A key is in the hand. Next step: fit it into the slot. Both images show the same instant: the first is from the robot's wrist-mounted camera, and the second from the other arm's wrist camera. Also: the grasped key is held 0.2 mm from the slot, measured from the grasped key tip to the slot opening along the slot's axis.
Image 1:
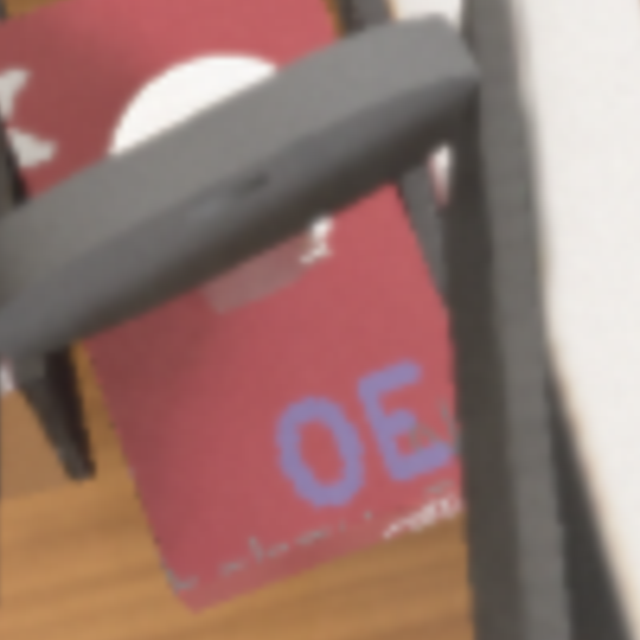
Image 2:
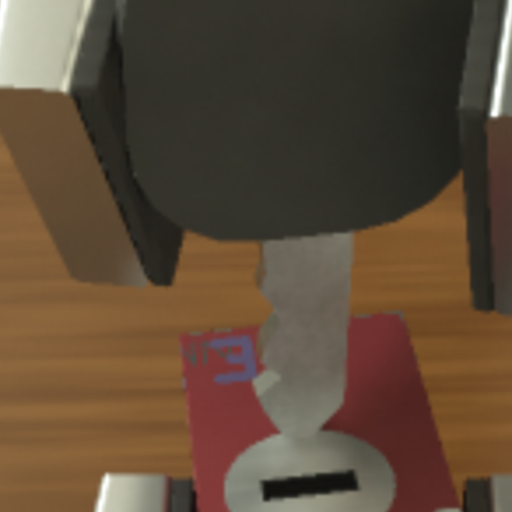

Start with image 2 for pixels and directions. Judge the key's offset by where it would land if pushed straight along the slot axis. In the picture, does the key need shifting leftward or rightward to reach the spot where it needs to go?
It needs shifting rightward.
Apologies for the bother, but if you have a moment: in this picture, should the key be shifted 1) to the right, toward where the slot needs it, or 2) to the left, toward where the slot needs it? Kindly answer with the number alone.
1
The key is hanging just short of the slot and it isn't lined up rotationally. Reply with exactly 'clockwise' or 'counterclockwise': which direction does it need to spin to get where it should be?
clockwise
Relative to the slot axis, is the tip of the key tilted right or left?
left
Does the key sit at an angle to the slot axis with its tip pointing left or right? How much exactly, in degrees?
4° left
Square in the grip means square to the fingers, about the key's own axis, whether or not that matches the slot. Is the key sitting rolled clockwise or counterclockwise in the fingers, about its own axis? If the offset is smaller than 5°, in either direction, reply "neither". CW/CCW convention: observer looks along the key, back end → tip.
counterclockwise
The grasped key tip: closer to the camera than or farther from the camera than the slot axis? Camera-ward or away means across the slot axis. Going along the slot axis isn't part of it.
farther
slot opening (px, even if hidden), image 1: (226, 170)
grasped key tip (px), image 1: (270, 273)
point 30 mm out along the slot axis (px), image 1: (212, 54)
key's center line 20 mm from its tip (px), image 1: (243, 225)
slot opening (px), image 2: (309, 485)
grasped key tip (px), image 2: (296, 430)
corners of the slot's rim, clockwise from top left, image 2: (260, 480), (354, 470), (359, 490), (263, 501)
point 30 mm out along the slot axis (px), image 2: (294, 131)
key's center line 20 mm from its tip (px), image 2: (303, 209)
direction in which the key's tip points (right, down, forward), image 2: [-0.04, 0.77, 0.64]
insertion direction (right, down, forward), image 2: [0.02, 0.76, 0.65]
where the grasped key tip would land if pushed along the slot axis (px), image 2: (296, 432)
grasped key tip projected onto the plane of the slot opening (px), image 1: (270, 274)
